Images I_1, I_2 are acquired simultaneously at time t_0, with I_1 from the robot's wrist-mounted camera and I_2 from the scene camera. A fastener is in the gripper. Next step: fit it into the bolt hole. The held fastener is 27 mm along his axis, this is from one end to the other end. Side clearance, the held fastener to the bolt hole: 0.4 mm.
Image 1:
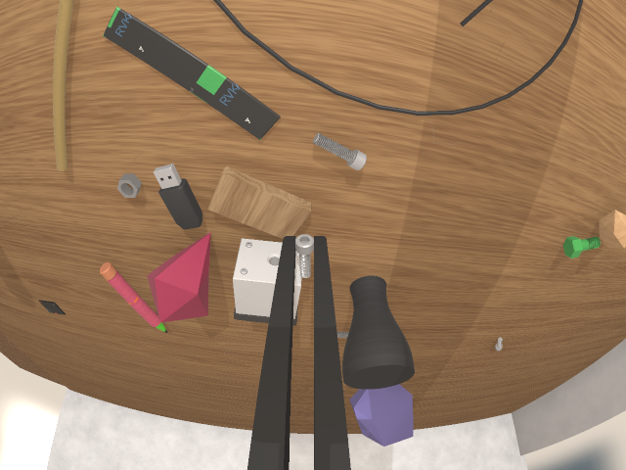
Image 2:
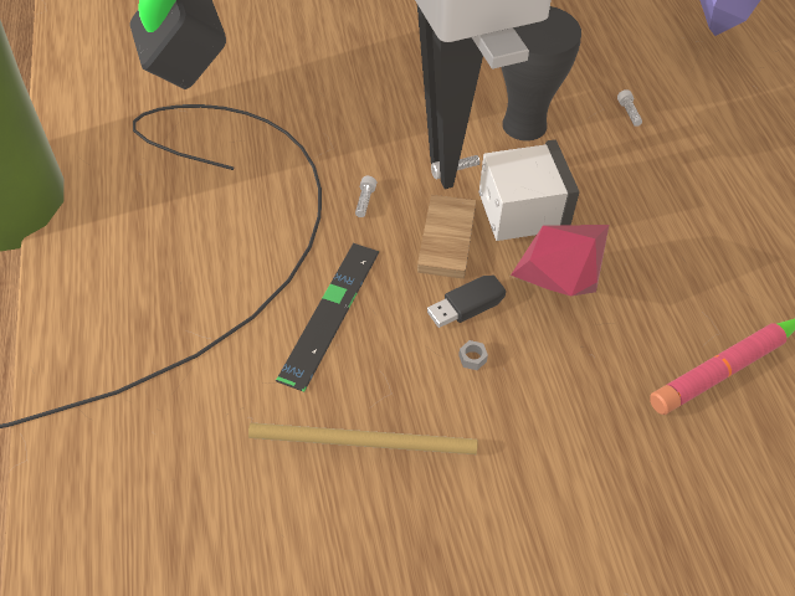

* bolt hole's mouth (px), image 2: (488, 194)
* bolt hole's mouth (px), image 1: (275, 259)
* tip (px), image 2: (478, 159)
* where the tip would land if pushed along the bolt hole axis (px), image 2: (481, 159)
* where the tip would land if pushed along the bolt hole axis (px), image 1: (305, 276)

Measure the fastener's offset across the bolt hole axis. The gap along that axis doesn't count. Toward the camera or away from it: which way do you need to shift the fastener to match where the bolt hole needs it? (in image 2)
Toward

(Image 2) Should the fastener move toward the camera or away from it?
toward
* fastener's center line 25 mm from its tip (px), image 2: (437, 170)
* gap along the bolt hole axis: 2.0 mm

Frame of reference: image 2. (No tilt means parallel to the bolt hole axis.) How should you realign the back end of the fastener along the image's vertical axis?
Tilt it up
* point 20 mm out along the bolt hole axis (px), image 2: (453, 199)
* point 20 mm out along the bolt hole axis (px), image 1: (277, 235)
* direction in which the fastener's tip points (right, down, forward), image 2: [0.94, -0.27, 0.20]

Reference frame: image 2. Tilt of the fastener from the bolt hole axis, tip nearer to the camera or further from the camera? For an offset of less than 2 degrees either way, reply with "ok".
further

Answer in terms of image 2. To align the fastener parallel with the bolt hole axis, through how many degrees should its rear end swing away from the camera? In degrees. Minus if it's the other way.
+5.3
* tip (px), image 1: (305, 274)

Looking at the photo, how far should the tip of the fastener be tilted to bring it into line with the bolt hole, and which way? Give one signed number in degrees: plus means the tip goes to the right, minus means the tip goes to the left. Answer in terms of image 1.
-8.1°

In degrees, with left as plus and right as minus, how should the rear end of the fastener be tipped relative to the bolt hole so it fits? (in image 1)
-8.1°
